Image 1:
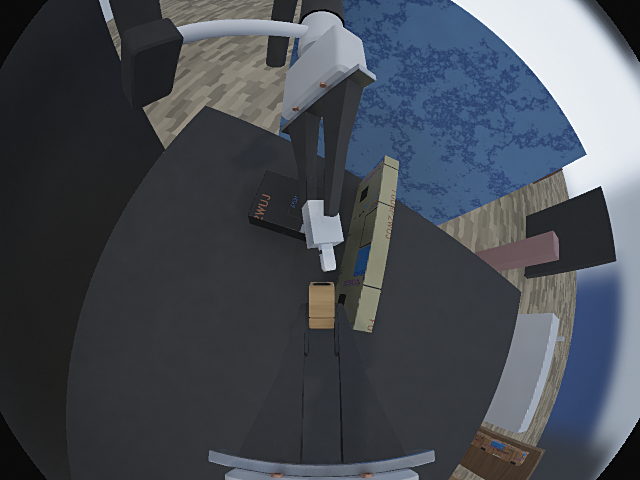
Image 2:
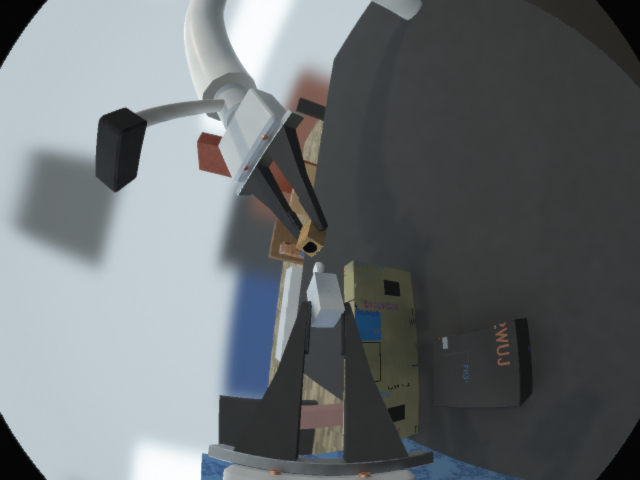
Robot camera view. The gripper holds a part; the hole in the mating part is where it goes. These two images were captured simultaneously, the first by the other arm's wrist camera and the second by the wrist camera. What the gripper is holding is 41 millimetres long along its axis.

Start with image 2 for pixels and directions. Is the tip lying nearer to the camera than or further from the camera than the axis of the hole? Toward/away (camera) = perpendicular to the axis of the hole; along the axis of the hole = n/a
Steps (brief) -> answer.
Image 2: tip at (317, 265), hole at (309, 247)
Image 1: tip at (329, 270), hole at (321, 284)
Let g be the gap along the axis, d the offset away from image 2's camera, and s the offset to the right in image 2
s ≈ 7.5 mm
In image 2 it looks 10.6 mm out along the axis: 0.67 g + 0.74 d - 0.03 s = 10.6
In image 1 it looks 8.0 mm out along the axis: 0.98 g + 0.09 d + 0.17 s = 8.0
Solving: g = 6.0 mm, d = 9.2 mm
So: Further
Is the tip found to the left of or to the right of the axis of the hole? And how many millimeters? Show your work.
Tip at (317, 265), hole at (309, 247)
Gap along the axis ≈ 6.0 mm
Pushed straight in, it lands at (318, 259)
Its miss has a component of 11.2 px to the right
Scale that way ≈ 1.5 px/mm
Offset = 11.2 / 1.5 = 7.5 mm
So: 7.5 mm right
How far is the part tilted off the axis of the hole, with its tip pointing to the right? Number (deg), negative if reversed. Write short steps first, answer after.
Tip at (317, 265)
30 mm back along its center line: (324, 302)
If it were straight, that would be at (311, 302)
The difference has a component of 12.7 px to the right
At about 1.75 px/mm, that's 12.7 / 1.75 = 7.3 mm
Its tail end leans asin(7.3 / 30) = 14° that way, so its tip points to the left
So: -14
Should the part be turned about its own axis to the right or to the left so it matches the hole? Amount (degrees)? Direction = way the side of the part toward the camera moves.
21 degrees right
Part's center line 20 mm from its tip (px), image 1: (324, 237)
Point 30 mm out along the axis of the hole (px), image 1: (321, 228)
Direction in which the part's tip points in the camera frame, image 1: [0.16, 0.97, -0.19]
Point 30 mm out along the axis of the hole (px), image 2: (301, 282)
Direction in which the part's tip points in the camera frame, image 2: [-0.14, -0.62, 0.77]
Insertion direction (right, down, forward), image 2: [0.11, -0.63, 0.77]
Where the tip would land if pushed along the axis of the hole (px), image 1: (329, 280)
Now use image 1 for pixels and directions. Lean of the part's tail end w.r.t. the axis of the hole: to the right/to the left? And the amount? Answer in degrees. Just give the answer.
9 degrees left
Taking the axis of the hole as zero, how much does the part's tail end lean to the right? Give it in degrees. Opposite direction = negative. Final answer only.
-9
